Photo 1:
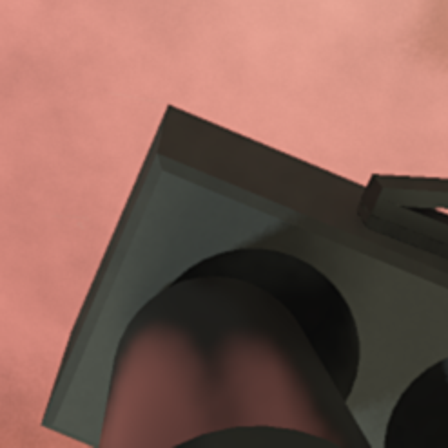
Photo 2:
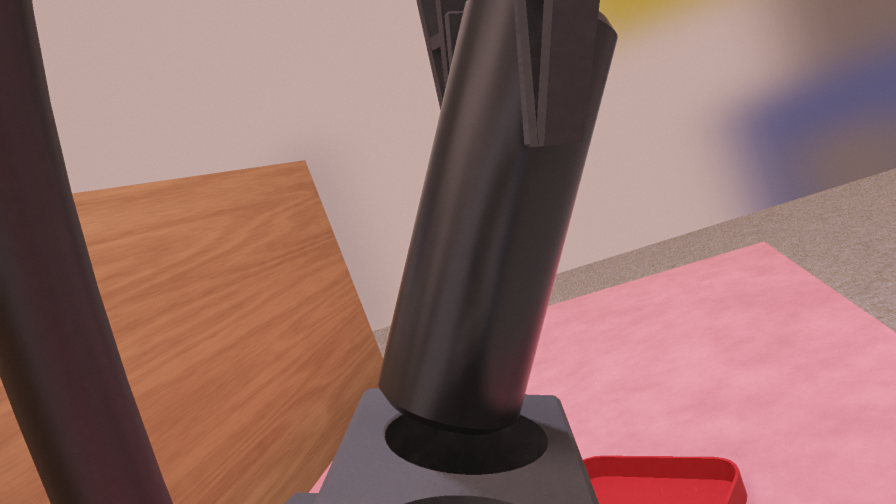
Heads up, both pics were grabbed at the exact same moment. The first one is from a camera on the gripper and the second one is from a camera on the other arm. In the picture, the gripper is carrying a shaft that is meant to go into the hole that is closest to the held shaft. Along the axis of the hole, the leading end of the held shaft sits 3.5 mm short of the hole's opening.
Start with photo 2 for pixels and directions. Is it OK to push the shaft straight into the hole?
No. Tilt the shaft's rear end 11.7° to the left, pivoting on its tip. Shift the shaft 0.004 m to the right and 0.004 m nearer to the camera. Then slide it straight in.
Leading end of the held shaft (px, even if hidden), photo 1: (212, 375)
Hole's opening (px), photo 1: (252, 351)
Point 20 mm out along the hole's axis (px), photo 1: (256, 422)
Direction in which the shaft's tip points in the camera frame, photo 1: [-0.03, 0.09, 1.00]
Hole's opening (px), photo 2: (466, 434)
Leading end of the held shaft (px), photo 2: (446, 406)
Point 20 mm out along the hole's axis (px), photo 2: (469, 326)
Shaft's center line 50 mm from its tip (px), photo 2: (511, 140)
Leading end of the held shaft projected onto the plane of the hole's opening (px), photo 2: (445, 424)
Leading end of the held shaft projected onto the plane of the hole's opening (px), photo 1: (212, 364)
